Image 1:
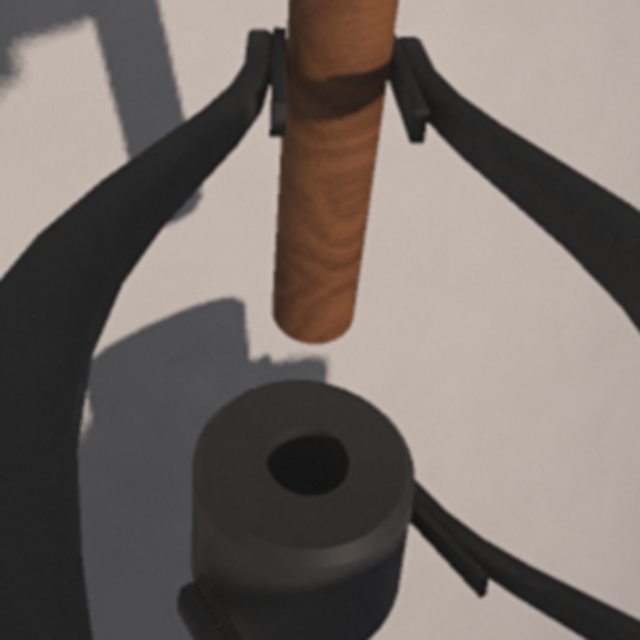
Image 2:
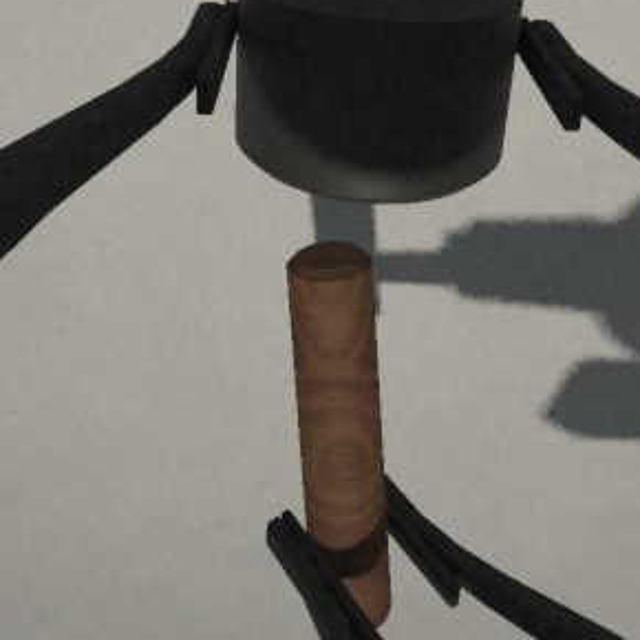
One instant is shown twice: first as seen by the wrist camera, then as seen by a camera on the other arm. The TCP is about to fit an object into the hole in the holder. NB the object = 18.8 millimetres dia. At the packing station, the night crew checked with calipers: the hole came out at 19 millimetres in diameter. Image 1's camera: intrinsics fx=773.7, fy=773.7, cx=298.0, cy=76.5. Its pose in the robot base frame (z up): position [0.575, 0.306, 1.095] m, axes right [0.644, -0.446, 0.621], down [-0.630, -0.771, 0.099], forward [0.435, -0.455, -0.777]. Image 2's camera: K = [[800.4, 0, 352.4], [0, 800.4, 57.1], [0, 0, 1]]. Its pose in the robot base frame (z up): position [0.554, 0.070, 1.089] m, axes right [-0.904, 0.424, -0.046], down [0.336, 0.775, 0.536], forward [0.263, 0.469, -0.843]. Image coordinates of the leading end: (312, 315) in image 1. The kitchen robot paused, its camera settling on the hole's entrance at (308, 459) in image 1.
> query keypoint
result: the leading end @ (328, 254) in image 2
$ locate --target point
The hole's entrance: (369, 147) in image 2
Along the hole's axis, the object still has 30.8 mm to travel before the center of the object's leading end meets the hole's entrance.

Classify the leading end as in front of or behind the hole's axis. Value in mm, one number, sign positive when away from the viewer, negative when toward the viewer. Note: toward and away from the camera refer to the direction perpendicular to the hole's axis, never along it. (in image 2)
+9.8

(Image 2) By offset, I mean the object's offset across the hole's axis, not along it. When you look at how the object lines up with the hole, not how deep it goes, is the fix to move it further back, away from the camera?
No

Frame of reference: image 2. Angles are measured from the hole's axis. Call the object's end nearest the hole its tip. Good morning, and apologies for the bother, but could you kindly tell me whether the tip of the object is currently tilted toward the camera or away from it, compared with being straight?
Away

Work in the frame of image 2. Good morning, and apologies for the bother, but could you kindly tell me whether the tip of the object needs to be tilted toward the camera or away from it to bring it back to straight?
Toward

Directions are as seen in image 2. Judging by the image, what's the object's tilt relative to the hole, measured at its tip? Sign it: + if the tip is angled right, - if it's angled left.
-7°
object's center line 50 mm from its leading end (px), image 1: (329, 142)
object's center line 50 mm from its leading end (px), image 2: (342, 460)
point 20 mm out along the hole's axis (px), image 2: (362, 238)
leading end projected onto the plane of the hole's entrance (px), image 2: (336, 124)
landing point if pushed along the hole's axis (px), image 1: (303, 418)

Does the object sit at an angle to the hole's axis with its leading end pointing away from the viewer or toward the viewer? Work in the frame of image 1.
away

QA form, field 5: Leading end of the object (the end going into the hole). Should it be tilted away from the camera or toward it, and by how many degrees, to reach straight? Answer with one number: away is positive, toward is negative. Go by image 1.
-11°

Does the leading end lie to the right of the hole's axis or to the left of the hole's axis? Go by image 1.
left

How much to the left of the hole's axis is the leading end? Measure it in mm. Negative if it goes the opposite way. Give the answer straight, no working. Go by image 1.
+1.8
